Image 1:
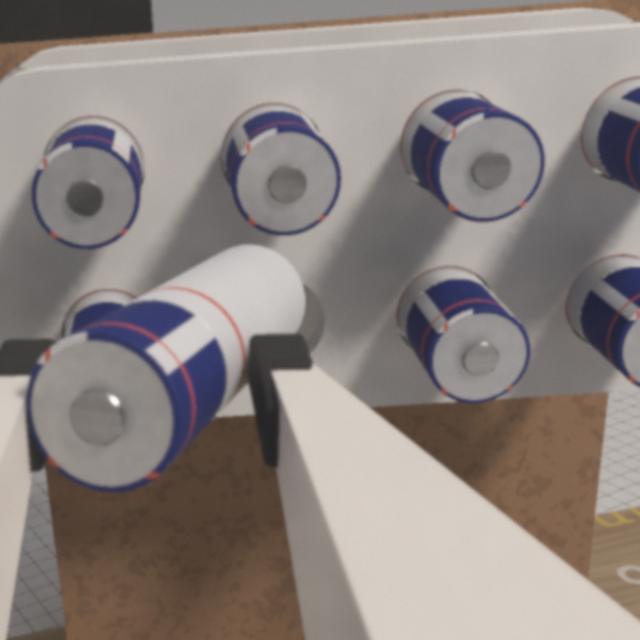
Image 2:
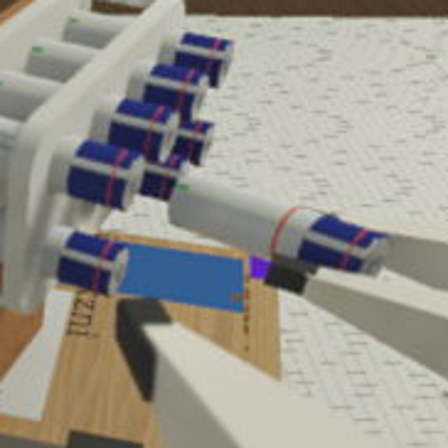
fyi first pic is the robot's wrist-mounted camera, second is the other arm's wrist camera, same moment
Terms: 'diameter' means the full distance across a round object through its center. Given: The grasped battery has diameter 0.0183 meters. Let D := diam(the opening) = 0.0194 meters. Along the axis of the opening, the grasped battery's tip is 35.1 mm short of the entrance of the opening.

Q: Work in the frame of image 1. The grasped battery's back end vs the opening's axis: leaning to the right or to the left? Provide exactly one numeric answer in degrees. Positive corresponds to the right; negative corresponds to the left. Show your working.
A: Tip at [250, 300]
50 mm back along its center line: [147, 379]
If it were straight, that would be at [283, 429]
The difference has a component of 116.9 px to the left
At about 8.27 px/mm, that's 116.9 / 8.27 = 14.1 mm
Its back end leans asin(14.1 / 50) = 16° that way, so its tip points to the right
Answer: -16
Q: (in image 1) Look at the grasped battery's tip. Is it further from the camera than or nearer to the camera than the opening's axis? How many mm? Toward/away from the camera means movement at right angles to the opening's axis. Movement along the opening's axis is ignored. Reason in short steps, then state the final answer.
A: Image 1: tip at [250, 300], opening at [276, 323]
Image 2: tip at [183, 199], opening at [88, 205]
Let g be the gap along the axis, d the offset away from image 1's camera, and s the offset to the right in image 1
s ≈ -3.3 mm
In image 1 it looks -5.0 mm out along the axis: 0.35 g + 0.94 d + 0.02 s = -5.0
In image 2 it looks 29.6 mm out along the axis: 0.96 g + 0.2 d + 0.19 s = 29.6
Solving: g = 35.3 mm, d = -18.4 mm
Answer: 18.4 mm nearer
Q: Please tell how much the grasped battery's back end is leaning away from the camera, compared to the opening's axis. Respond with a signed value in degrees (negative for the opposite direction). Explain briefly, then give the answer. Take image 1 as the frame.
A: Tip at [250, 300]
50 mm back along its center line: [147, 379]
If it were straight, that would be at [283, 429]
The difference has a component of 75.5 px nearer to the camera
At about 7.58 px/mm, that's 75.5 / 7.58 = 10.0 mm
Its back end leans asin(10.0 / 50) = 12° that way, so its tip points further from the camera
Answer: -12
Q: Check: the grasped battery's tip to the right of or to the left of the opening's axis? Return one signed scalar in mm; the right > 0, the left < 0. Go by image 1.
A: -3.3
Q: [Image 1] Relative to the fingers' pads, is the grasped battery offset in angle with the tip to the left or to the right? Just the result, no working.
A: Right
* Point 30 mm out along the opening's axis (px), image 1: [294, 380]
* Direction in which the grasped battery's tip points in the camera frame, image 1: [0.33, -0.28, 0.90]
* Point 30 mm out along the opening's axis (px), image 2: [166, 227]
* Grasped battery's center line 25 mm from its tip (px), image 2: [249, 222]
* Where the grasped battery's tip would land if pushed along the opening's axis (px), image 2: [86, 173]
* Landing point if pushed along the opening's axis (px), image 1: [235, 243]
